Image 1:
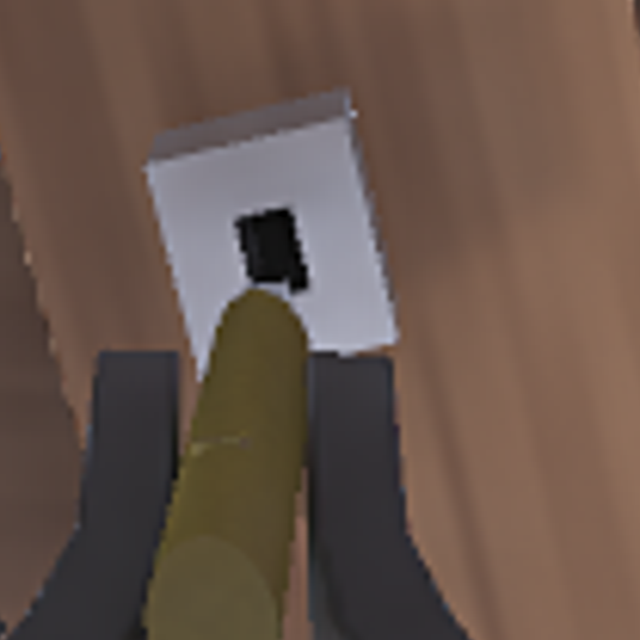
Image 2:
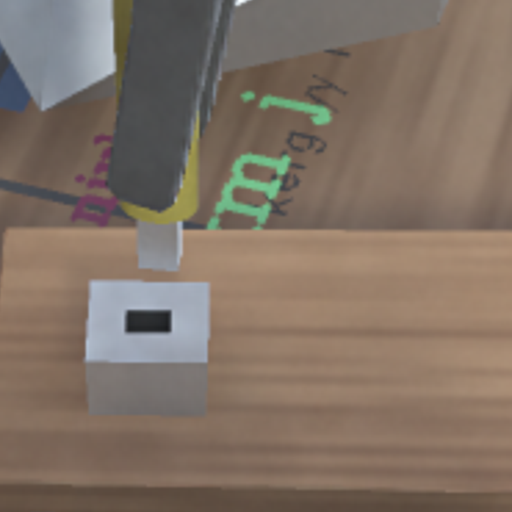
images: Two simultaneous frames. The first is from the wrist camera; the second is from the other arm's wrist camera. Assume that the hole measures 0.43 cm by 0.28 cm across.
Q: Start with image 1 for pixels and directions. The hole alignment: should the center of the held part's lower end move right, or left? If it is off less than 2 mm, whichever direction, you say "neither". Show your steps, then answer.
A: Tip at (271, 320), hole at (272, 254)
Gap along the axis ≈ 8.6 mm
Pushed straight in, it lands at (277, 277)
Its miss has a component of 4.4 px right
Scale that way ≈ 19.52 px/mm
Offset = 4.4 / 19.52 = 0.2 mm
Answer: neither
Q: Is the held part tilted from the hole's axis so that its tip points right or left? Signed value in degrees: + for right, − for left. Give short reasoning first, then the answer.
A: Tip at (271, 320)
30 mm back along its center line: (233, 522)
If it were straight, that would be at (244, 522)
The difference has a component of 11.3 px left
At about 25.87 px/mm, that's 11.3 / 25.87 = 0.4 mm
Its tail end leans asin(0.4 / 30) = 1° that way, so its tip points right
Answer: 1
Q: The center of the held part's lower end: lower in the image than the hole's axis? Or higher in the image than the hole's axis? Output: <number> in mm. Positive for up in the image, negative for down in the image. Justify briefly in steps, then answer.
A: Tip at (271, 320), hole at (272, 254)
Gap along the axis ≈ 8.6 mm
Pushed straight in, it lands at (277, 277)
Its miss has a component of 22.7 px down in the image
Scale that way ≈ 19.04 px/mm
Offset = 22.7 / 19.04 = 1.2 mm
Answer: -1.2
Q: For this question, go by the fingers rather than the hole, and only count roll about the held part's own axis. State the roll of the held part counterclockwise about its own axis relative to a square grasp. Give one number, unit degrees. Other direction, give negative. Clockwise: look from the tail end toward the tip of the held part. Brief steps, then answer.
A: Across its tip, its midline runs from (248, 323) to (294, 318)
Square in the fingers, that would run from (248, 320) to (294, 321)
So it's rolled about 8° counterclockwise
Answer: 8
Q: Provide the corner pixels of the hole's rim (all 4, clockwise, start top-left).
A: (236, 220), (288, 208), (309, 288), (256, 300)
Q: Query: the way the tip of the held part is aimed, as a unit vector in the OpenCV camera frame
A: [0.05, -0.33, 0.94]
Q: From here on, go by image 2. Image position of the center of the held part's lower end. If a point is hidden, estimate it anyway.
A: (159, 261)
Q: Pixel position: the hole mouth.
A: (148, 321)
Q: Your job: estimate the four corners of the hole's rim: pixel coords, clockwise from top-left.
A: (126, 310), (170, 310), (169, 332), (125, 331)
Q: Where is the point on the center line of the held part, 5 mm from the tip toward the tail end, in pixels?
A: (159, 223)
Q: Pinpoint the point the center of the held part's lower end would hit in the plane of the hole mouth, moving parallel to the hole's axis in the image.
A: (160, 321)
